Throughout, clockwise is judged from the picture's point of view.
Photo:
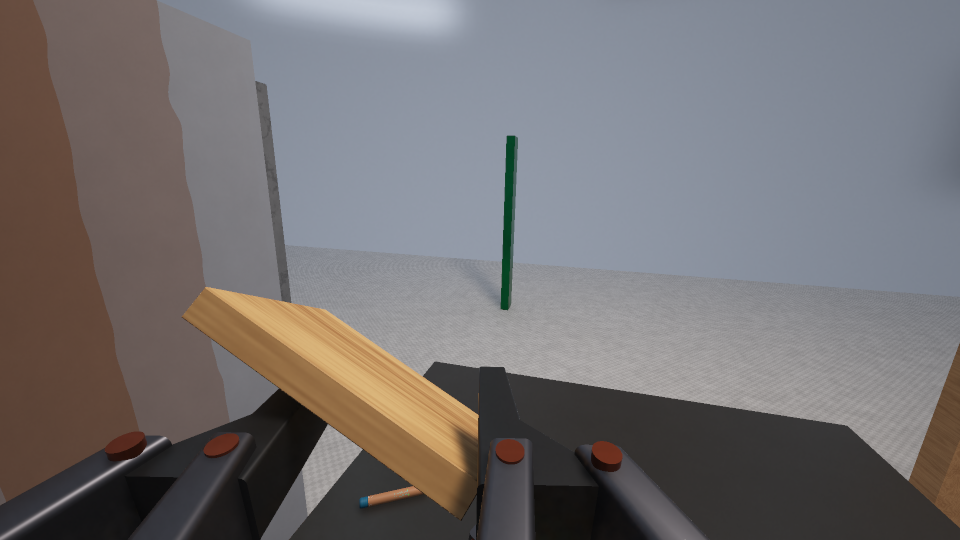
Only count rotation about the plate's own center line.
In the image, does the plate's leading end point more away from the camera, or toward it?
away
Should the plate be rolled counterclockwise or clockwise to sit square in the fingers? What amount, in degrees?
counterclockwise, 31.9°
